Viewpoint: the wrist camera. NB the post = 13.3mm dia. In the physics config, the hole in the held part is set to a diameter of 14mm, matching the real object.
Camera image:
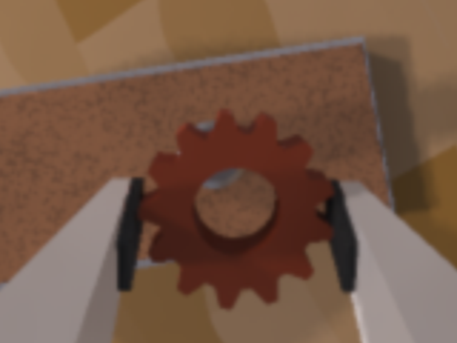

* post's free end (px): (214, 154)
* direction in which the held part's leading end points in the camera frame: [-0.01, -0.03, 1.00]
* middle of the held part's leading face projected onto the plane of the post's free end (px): (228, 194)
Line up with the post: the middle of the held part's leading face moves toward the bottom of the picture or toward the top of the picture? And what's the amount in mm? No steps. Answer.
up, 7.8 mm
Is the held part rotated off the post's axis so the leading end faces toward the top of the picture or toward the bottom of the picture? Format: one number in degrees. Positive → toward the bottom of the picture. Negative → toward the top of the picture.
-8
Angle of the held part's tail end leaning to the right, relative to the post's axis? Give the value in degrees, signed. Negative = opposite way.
-4
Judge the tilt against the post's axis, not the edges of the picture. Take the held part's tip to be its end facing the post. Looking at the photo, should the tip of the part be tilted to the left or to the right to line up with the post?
To the left.
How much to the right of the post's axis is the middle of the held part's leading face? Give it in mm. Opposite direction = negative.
2.6
